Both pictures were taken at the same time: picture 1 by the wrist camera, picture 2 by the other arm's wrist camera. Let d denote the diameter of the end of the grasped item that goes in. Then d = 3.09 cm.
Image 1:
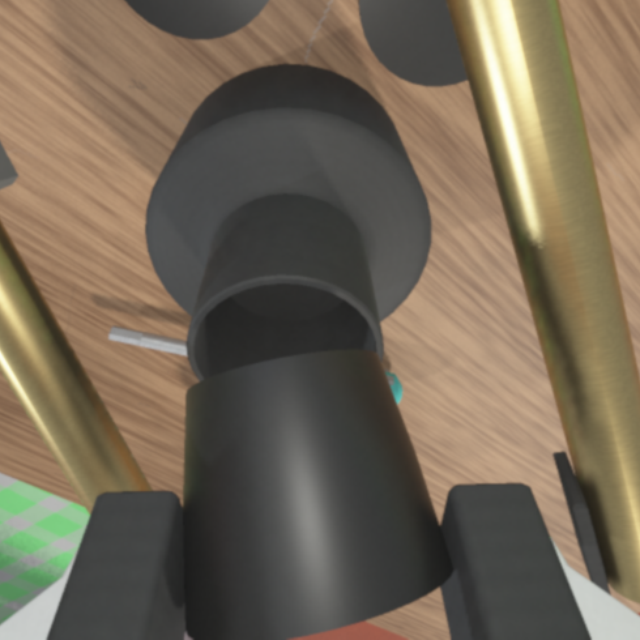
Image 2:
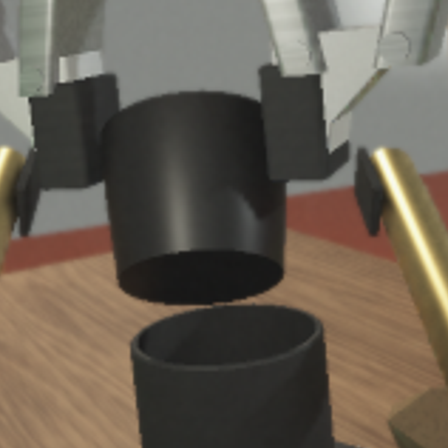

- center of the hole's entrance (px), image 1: [285, 355]
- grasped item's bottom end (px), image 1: [284, 376]
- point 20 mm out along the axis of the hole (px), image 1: [281, 461]
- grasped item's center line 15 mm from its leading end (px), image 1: [304, 490]
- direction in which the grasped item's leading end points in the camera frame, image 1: [-0.19, -0.90, 0.39]
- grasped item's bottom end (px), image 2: [200, 279]
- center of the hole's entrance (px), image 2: [226, 332]
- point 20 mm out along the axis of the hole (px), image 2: [214, 219]
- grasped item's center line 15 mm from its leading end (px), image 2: [196, 196]
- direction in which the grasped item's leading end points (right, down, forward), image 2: [0.05, 0.89, -0.46]
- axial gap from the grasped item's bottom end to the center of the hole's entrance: 12 mm
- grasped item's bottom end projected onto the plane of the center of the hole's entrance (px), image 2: [208, 347]
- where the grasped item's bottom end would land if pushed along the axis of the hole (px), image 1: [286, 322]
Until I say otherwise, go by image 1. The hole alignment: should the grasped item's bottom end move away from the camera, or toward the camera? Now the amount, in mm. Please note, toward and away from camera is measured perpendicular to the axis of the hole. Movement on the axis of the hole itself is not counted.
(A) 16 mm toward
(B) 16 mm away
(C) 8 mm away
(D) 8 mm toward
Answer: C
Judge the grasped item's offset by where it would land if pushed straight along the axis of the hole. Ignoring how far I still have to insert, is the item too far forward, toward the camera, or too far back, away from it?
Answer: It's too far forward.
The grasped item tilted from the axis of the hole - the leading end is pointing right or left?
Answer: left
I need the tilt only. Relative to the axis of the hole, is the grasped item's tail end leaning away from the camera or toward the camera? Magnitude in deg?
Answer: 32.5° away
